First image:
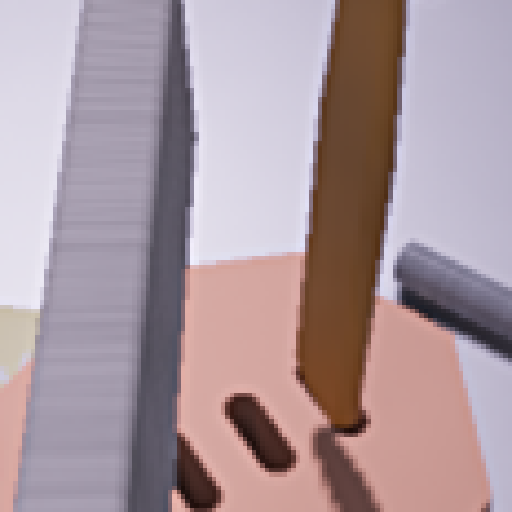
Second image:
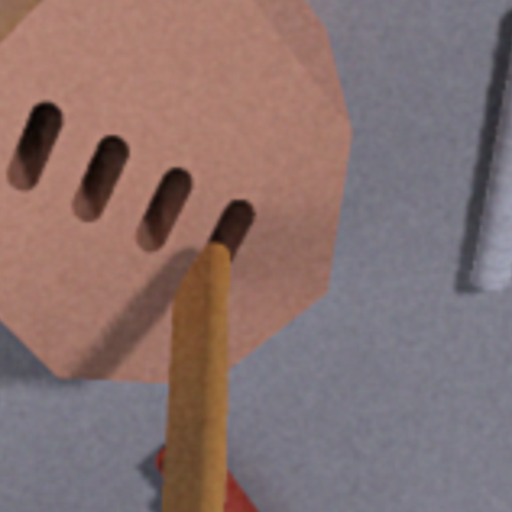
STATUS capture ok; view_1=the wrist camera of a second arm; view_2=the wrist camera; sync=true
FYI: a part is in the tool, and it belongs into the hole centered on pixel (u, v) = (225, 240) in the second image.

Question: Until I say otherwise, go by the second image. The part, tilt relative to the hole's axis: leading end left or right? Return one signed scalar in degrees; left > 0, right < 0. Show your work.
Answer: Leading end at [201, 263]
50 mm back along its center line: [193, 480]
If it were straight, that would be at [211, 441]
The difference has a component of 20.7 px left
At about 7.88 px/mm, that's 20.7 / 7.88 = 2.6 mm
Its tail end leans asin(2.6 / 50) = 3° that way, so its leading end points right
Final answer: -3

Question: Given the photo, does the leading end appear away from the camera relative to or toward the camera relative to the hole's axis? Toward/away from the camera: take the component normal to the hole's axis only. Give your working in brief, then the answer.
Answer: The second image: leading end at [201, 263], hole at [225, 240]
The first image: leading end at [324, 399], hole at [331, 396]
Let g be the gap along the axis, d the offset away from the second image's camera, and s the offset to the right in the second image
s ≈ -3.8 mm
In the second image it looks 2.8 mm out along the axis: 0.41 g + 0.91 d + 0.02 s = 2.8
In the first image it looks -0.4 mm out along the axis: 0.58 g - 0.38 d + 0.72 s = -0.4
Solving: g = 4.7 mm, d = 1.0 mm
Final answer: Away

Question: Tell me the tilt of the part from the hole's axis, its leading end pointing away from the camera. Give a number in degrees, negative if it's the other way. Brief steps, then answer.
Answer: Leading end at [201, 263]
50 mm back along its center line: [193, 480]
If it were straight, that would be at [211, 441]
The difference has a component of 38.6 px away from the camera
At about 6.86 px/mm, that's 38.6 / 6.86 = 5.6 mm
Its tail end leans asin(5.6 / 50) = 6° that way, so its leading end points toward the camera
Final answer: -6

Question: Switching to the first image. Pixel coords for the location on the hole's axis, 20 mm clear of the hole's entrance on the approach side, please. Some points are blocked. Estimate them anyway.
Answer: [329, 296]

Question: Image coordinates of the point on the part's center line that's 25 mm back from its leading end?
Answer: [338, 288]

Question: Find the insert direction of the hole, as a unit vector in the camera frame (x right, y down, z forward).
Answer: [0.00, 0.66, 0.75]

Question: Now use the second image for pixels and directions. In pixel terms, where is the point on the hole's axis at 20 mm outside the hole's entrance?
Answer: [230, 302]

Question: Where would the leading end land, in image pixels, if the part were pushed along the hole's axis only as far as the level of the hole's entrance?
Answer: [200, 249]

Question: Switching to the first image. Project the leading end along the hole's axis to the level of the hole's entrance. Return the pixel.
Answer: [325, 422]

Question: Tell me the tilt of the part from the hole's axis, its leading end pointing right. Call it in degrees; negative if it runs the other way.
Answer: -4

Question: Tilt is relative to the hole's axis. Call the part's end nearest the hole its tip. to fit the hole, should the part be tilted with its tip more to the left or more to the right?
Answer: right
